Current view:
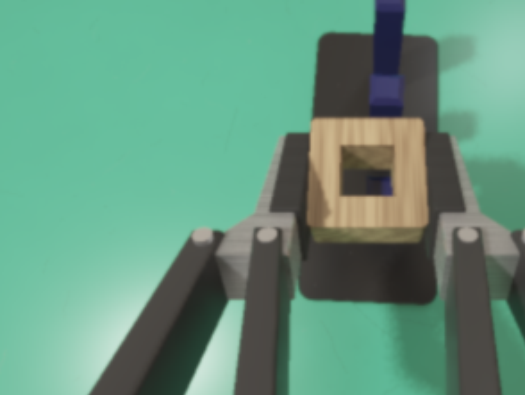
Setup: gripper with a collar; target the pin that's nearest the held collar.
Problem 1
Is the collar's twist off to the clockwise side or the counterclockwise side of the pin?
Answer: counterclockwise

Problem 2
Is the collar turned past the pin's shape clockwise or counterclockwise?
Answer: counterclockwise

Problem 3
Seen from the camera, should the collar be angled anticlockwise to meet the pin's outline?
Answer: No

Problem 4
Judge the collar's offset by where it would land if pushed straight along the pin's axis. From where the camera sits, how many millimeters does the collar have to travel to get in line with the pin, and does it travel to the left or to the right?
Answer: 5.3 mm, to the right

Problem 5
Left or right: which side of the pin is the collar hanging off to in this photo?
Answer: left

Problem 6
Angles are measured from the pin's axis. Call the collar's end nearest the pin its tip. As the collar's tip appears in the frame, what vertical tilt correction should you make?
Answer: Tip tilted up
